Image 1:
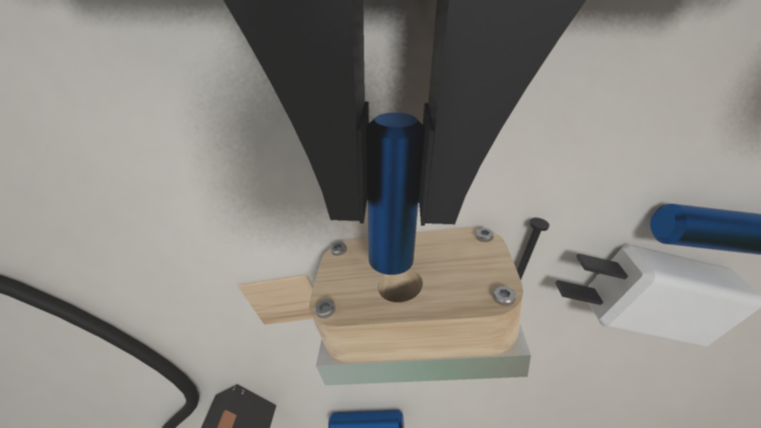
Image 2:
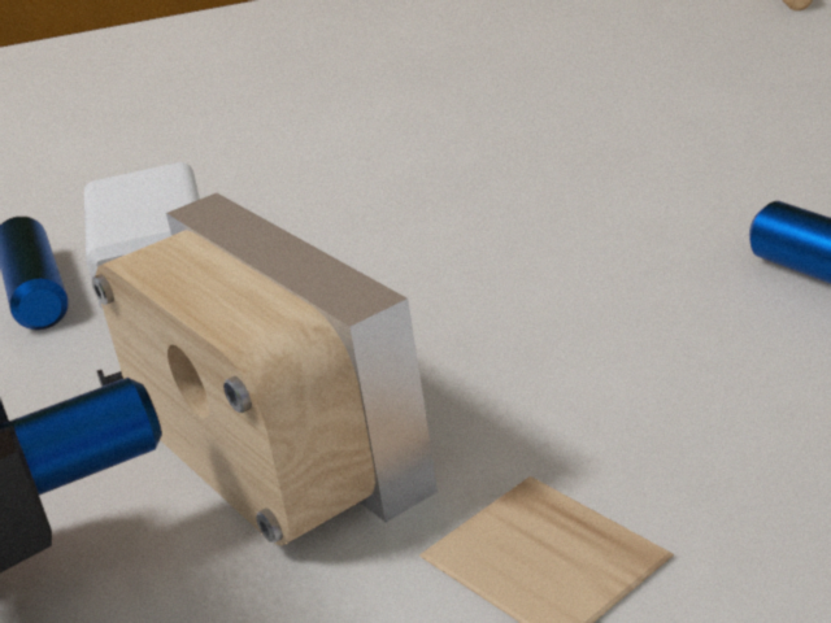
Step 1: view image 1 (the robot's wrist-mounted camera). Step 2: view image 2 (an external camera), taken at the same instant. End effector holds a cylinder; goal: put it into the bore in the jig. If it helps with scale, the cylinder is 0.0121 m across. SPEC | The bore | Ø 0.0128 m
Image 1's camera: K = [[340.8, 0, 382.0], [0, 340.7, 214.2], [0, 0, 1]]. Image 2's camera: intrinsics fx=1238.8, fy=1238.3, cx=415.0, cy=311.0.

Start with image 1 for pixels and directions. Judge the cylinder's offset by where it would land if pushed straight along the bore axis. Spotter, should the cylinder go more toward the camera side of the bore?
Yes

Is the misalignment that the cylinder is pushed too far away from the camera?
Yes

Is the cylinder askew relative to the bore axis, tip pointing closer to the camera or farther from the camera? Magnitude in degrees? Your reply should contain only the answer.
farther, 1°

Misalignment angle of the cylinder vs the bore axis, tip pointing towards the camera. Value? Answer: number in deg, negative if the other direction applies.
-1

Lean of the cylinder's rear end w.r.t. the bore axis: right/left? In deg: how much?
right, 10°

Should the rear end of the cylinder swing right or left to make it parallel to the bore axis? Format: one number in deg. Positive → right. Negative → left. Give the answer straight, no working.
-10
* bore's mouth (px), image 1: [400, 284]
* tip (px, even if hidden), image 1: [390, 263]
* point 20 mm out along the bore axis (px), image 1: [389, 228]
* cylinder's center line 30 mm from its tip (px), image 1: [394, 163]
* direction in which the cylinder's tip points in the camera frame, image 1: [-0.01, 0.82, 0.57]
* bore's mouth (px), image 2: [187, 381]
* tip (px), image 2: [151, 409]
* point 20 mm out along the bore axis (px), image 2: [72, 436]
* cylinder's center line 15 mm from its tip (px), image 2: [57, 445]
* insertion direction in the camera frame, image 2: [0.79, -0.39, 0.47]
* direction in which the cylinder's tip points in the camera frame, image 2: [0.88, -0.33, 0.34]
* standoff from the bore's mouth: 7 mm
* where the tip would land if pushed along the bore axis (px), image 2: [193, 389]
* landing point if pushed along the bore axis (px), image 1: [394, 282]

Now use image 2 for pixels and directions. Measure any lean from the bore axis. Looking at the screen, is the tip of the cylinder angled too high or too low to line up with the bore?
Too low

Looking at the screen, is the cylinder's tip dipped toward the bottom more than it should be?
Yes

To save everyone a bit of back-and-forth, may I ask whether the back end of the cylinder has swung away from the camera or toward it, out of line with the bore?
Away
